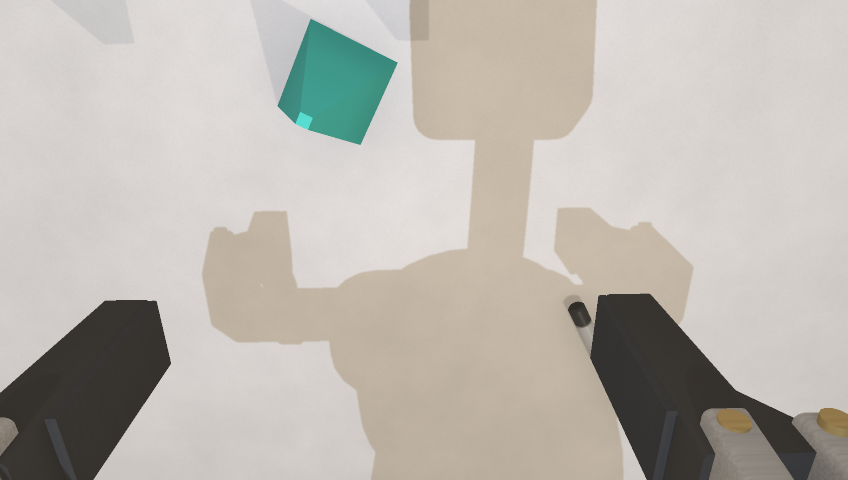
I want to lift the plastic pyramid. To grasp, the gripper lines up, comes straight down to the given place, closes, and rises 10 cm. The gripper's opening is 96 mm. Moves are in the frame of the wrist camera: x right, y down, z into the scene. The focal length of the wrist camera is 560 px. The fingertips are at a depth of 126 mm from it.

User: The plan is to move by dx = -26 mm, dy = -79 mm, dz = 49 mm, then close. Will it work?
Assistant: No
